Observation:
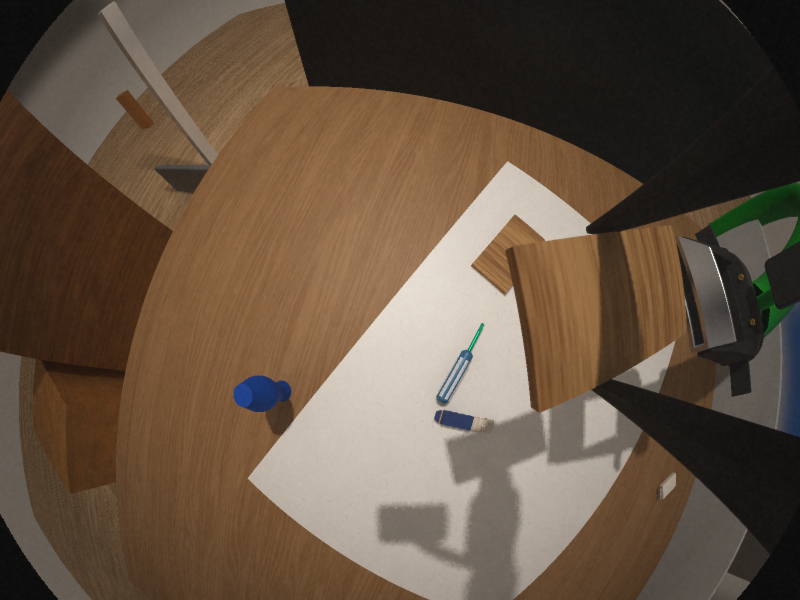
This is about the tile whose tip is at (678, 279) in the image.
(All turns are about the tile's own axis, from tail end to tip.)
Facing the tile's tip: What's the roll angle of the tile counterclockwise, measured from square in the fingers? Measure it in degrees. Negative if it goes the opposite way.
-1
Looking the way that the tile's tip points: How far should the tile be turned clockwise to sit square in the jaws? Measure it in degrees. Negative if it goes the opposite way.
+1
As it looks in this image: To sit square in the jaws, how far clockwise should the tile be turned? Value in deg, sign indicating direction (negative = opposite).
+1
